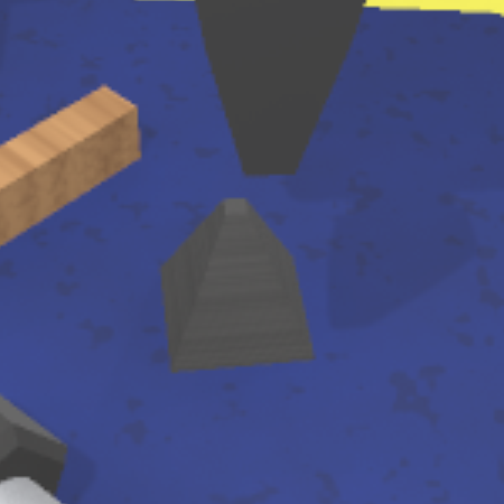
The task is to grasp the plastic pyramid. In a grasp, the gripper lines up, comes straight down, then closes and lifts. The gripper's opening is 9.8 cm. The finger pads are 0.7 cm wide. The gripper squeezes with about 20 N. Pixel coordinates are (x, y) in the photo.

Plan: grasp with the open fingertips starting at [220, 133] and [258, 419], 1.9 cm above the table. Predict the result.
It's held firmly, and lifts cleanly.
